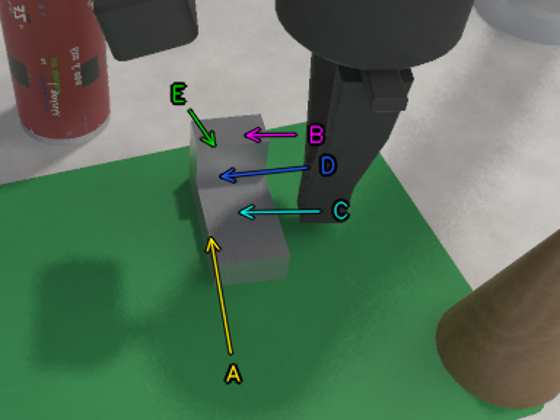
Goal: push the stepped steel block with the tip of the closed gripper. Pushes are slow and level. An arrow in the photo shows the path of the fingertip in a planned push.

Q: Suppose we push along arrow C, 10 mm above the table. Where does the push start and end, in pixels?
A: From (319, 211) to (241, 212)

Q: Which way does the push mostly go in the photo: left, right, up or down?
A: left

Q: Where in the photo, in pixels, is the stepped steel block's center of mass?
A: (233, 196)

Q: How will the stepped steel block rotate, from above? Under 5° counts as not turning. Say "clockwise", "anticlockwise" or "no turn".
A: clockwise
